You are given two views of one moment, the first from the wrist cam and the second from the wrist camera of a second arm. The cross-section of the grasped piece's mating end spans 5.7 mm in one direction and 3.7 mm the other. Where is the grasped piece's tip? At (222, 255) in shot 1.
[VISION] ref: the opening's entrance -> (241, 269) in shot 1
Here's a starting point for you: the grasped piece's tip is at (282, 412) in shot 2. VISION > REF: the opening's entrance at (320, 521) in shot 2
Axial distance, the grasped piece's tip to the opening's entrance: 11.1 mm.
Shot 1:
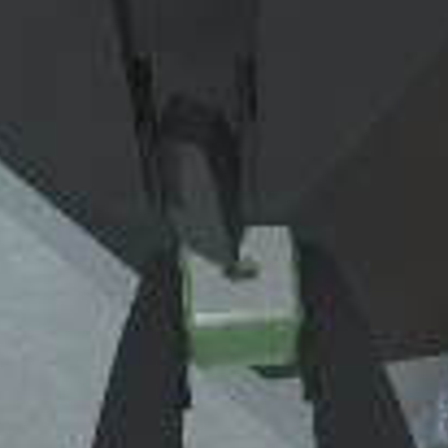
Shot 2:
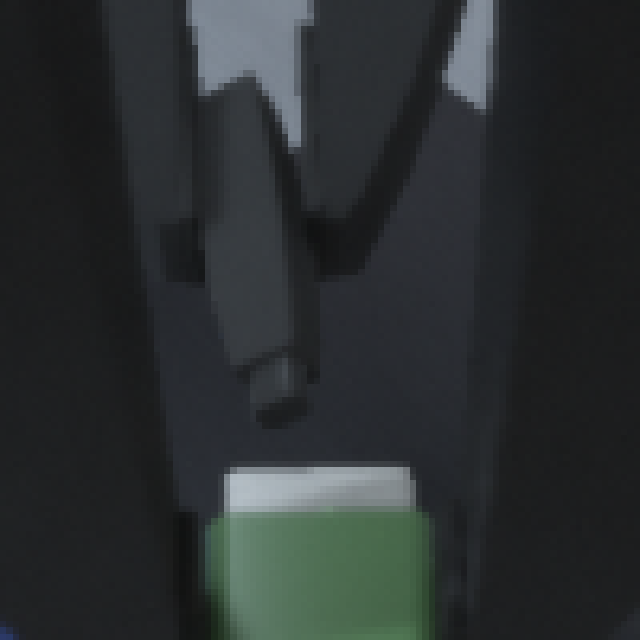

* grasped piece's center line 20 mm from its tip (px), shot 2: (259, 256)
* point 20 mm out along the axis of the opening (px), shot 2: (313, 356)
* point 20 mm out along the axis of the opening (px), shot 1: (241, 216)
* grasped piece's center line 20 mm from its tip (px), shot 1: (207, 197)
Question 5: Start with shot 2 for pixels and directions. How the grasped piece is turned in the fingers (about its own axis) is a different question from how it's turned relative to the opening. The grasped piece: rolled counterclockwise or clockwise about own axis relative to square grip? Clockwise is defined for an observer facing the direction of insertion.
clockwise
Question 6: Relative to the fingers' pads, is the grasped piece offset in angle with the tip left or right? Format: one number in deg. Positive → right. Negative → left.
5
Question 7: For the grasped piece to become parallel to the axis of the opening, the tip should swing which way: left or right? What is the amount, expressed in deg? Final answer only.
5° left
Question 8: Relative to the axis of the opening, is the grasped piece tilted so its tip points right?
yes
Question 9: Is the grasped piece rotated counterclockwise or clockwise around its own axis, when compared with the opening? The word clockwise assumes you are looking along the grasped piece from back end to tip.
clockwise
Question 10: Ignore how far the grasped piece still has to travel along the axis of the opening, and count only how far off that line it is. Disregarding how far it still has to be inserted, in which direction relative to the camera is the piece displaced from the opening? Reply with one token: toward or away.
toward
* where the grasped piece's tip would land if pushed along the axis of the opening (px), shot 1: (223, 282)
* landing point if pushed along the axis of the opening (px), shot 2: (285, 507)
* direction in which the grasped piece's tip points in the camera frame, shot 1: [0.07, 0.29, 0.96]
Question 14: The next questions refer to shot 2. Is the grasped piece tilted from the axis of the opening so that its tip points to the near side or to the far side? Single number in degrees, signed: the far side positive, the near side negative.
0
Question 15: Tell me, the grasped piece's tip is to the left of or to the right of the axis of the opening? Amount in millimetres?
3.1 mm left
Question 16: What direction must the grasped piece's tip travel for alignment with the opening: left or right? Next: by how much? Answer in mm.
3.1 mm right
